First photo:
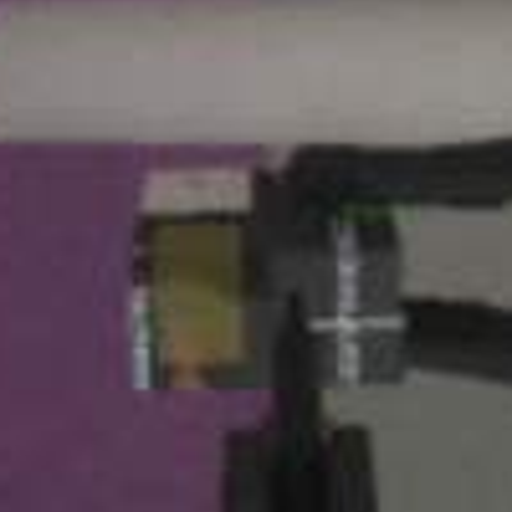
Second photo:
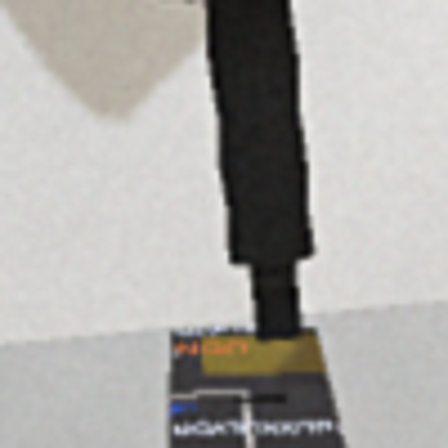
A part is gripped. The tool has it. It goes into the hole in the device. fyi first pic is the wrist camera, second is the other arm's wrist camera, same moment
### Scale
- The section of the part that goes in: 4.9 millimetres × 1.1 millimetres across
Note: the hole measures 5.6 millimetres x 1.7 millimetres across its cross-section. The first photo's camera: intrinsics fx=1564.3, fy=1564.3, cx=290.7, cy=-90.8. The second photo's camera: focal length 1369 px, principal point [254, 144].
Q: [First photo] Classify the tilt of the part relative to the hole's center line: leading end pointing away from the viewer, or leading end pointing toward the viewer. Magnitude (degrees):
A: 5 deg toward
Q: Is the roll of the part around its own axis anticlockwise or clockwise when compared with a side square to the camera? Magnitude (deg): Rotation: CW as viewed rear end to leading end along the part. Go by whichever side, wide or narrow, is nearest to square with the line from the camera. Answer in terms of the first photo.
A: Unclear from this view: somewhere between 6 deg clockwise and 25 deg anticlockwise. A closer look or another angle would help.
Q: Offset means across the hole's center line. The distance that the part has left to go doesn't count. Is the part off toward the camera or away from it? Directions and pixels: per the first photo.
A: toward
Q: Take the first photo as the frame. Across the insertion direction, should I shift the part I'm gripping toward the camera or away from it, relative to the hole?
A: I should shift it away from the camera.
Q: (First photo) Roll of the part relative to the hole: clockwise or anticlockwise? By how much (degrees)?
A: Hard to tell from this view: somewhere between 27 deg clockwise and 4 deg anticlockwise. I'd look again from closer, or from another side.
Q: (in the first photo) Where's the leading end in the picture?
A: [294, 317]
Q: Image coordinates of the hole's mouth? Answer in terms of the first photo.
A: [294, 313]
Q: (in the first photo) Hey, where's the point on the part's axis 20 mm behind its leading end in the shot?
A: [296, 403]
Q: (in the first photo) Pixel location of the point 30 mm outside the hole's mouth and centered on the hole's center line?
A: [301, 418]
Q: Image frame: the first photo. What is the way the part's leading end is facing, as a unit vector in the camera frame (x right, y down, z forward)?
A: [-0.01, -0.20, 0.98]
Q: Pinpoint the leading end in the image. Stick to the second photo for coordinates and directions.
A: [279, 338]
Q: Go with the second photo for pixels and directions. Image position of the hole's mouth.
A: [260, 398]
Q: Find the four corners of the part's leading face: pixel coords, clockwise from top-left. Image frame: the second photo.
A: [255, 339], [302, 334], [303, 338], [256, 343]
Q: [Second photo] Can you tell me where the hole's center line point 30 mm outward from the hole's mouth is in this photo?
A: [261, 119]
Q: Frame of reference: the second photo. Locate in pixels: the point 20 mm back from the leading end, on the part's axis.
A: [262, 151]
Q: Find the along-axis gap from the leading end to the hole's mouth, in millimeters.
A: 6.7
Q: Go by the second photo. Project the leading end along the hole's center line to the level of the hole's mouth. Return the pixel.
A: [279, 398]
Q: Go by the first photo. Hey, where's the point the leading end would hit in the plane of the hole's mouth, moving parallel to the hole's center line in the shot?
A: [293, 297]
